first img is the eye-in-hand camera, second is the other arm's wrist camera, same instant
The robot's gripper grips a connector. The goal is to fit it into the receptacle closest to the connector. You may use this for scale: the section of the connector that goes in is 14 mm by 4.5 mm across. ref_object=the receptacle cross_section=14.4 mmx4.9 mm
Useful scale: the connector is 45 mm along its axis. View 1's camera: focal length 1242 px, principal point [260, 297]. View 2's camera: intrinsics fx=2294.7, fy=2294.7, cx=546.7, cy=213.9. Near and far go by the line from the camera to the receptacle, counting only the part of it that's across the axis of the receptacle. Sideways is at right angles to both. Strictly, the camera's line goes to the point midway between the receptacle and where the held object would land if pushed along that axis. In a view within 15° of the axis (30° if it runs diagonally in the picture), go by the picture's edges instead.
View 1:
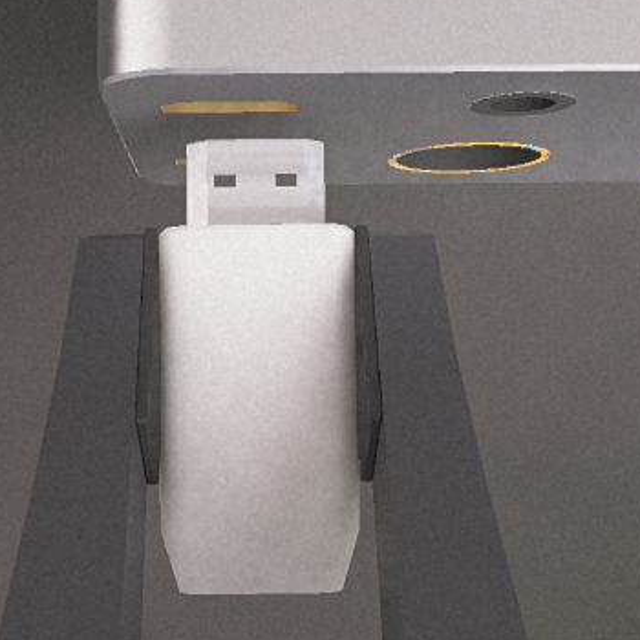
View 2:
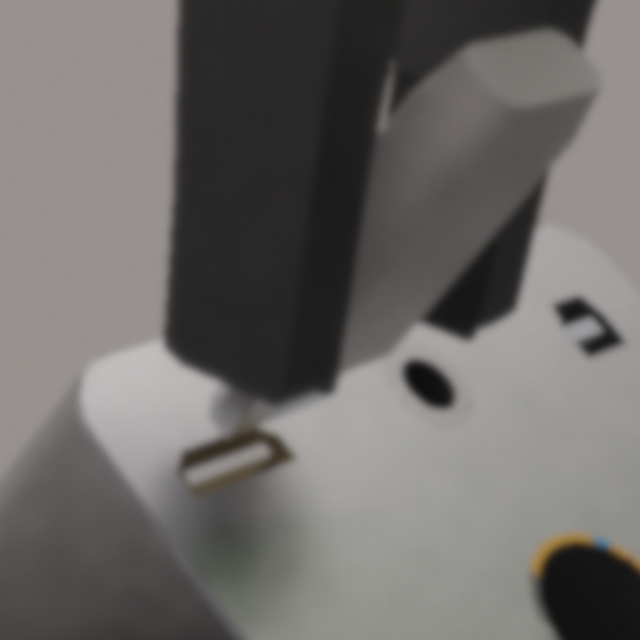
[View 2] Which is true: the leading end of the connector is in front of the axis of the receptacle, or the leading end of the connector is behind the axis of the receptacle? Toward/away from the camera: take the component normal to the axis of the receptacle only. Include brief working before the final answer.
View 2: tip at [259, 402], receptacle at [233, 457]
View 1: tip at [255, 143], receptacle at [230, 106]
Let g be the gap along the axis, d the offset away from view 2's camera, and s the offset to the right in view 2
s ≈ -1.4 mm
In view 2 it looks 5.4 mm out along the axis: 0.77 g + 0.64 d = 5.4
In view 1 it looks 2.5 mm across the axis (right is positive): 0.94 d + 0.35 s = 2.5
Solving: g = 4.4 mm, d = 3.2 mm
Final answer: behind
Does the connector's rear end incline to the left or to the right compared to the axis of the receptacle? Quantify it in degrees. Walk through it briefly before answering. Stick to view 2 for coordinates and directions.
Tip at [259, 402]
30 mm back along its center line: [435, 188]
If it were straight, that would be at [435, 188]
The difference has a component of 0.0 px to the right
At about 11.65 px/mm, that's 0.0 / 11.65 = 0.0 mm
Its rear end leans asin(0.0 / 30) = 0° that way
Final answer: 0°
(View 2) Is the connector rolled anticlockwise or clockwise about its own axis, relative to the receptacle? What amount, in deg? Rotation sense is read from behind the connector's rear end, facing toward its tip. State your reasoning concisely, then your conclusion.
Across its tip, its midline runs from [244, 384] to [273, 421]
Matched to the receptacle, that would run from [245, 384] to [273, 421]
So it's rolled about 1° anticlockwise
Final answer: anticlockwise, 1°
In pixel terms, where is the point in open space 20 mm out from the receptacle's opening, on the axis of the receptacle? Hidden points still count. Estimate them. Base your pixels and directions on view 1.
[232, 296]
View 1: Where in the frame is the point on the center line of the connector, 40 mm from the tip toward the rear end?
[260, 536]
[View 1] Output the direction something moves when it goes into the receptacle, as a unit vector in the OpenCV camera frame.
[-0.01, -1.00, 0.07]
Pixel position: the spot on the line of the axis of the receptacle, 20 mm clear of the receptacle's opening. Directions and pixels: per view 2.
[346, 321]
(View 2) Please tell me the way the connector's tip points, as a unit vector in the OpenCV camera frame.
[-0.57, 0.65, 0.50]
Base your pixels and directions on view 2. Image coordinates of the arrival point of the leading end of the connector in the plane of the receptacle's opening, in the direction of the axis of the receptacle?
[235, 431]
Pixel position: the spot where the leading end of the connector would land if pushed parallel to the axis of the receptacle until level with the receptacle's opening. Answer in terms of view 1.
[254, 101]
